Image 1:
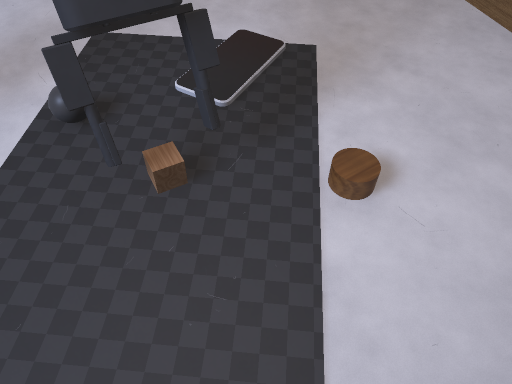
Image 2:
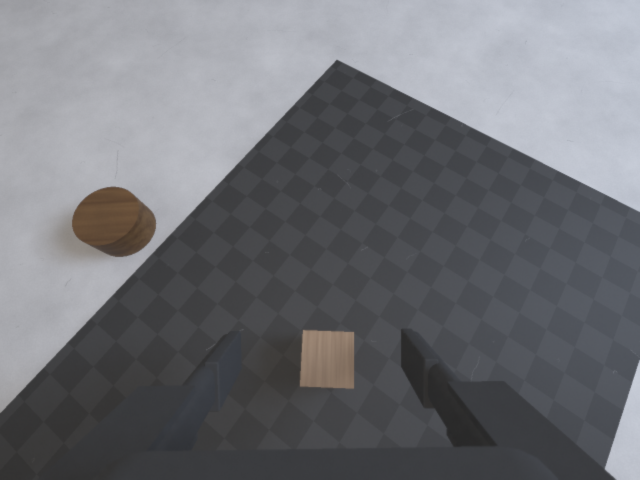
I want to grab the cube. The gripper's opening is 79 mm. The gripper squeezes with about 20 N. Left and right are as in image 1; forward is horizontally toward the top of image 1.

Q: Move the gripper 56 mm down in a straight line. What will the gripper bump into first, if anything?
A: The table
